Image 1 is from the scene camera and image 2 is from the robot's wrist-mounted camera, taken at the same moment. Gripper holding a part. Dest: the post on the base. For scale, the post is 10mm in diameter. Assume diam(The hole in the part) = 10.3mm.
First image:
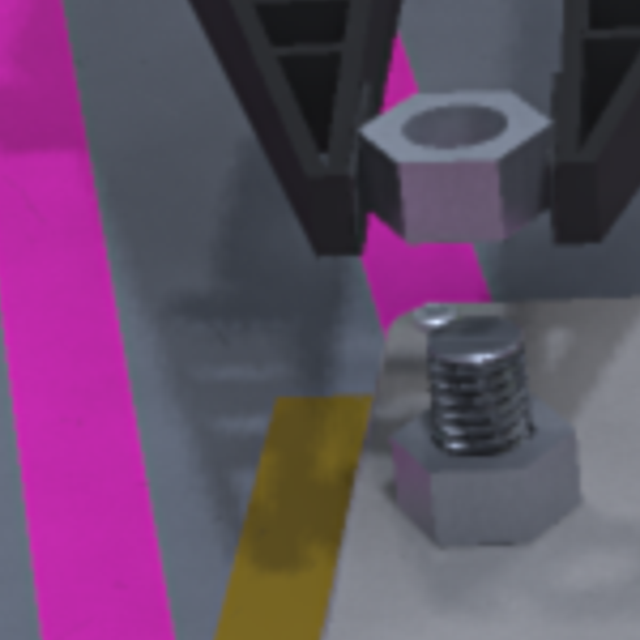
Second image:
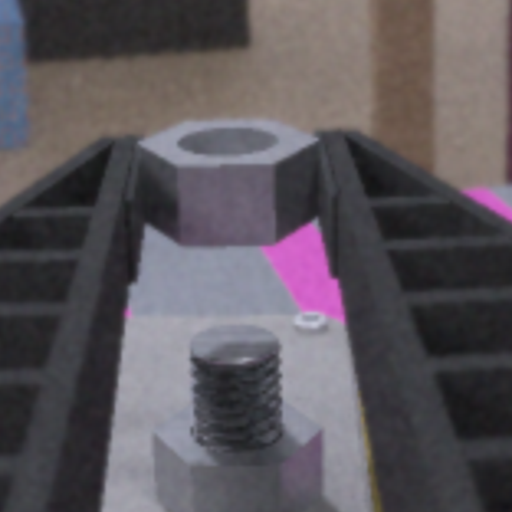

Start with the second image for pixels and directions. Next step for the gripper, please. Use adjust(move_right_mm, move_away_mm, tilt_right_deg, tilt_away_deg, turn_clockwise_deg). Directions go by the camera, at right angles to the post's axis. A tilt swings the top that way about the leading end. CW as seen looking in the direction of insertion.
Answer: adjust(0.0, 0.0, 0, 0, 0)

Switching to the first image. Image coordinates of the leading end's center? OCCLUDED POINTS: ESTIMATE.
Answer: [462, 208]

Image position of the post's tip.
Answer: [474, 335]

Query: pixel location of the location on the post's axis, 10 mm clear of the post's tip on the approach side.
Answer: [465, 242]

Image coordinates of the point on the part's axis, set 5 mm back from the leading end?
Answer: [458, 160]

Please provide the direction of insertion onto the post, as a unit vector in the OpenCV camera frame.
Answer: [0.06, 0.84, 0.54]

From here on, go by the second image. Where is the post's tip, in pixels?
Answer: [234, 341]

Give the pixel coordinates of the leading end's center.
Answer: [230, 220]

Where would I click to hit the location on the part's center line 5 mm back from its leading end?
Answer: [228, 174]

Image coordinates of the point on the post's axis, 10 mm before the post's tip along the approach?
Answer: [231, 253]

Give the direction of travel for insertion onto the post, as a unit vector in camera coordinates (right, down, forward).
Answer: [0.03, 0.98, 0.19]

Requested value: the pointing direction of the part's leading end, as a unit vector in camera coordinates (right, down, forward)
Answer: [0.03, 0.98, 0.19]

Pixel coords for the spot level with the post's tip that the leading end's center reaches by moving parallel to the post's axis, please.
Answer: [234, 341]

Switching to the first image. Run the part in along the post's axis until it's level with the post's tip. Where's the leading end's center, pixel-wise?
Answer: [474, 335]
